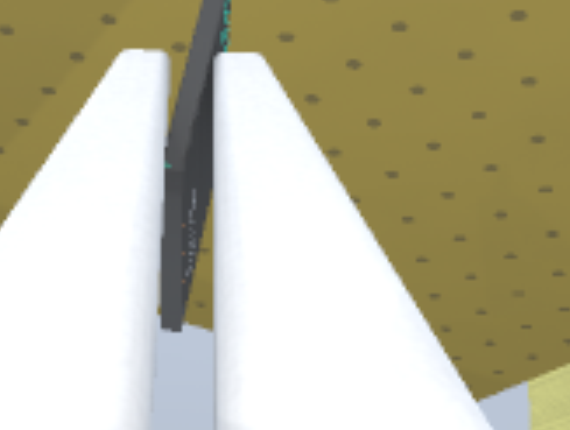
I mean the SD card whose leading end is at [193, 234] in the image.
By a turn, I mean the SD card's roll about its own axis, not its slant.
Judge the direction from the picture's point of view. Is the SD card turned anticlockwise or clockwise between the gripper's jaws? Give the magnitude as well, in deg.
Clockwise, 10 degrees
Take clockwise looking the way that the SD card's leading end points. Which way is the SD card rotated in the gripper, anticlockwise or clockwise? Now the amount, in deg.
Clockwise, 10 degrees
